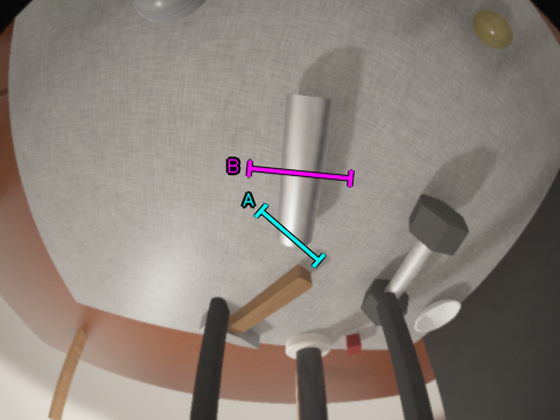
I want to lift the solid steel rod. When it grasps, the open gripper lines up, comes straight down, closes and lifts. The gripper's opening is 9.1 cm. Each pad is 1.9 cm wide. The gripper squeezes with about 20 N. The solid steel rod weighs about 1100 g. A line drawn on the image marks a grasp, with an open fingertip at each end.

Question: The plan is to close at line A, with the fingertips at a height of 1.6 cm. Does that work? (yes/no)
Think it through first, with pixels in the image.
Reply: Open fingertips: (261, 210) and (318, 260)
Way in: clear.
The fingers overlap it by 2.1 cm from their tips.
They meet a corner or a slope.
That's too steep for friction to hold.
Answer: no
